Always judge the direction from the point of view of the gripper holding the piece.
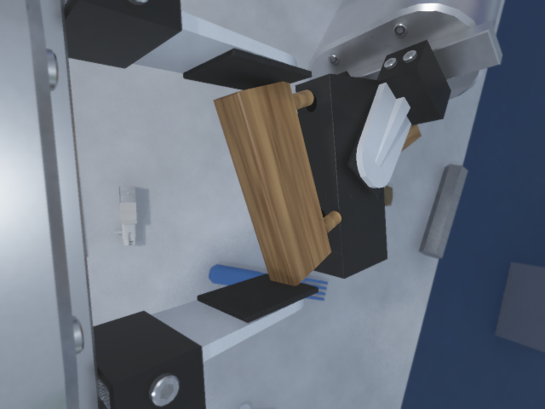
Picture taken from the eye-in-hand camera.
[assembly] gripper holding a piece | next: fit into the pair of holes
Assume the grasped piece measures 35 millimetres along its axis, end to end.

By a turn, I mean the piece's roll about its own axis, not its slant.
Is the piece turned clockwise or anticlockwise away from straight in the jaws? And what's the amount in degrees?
Anticlockwise, 2°

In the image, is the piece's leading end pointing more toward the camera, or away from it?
Away
